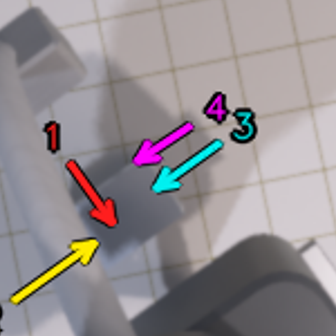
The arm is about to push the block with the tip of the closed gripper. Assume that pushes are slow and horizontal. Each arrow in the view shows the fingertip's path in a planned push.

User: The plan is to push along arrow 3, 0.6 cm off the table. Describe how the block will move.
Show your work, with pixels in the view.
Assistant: The push goes from [218, 143] to [157, 187].
In the view, it goes mostly left.
The center of mass is at [123, 212].
The push's line passes through the center of mass.
Pushing left, through the center of mass, slides it with almost no turn.
Answer: It slides along with almost no turn.
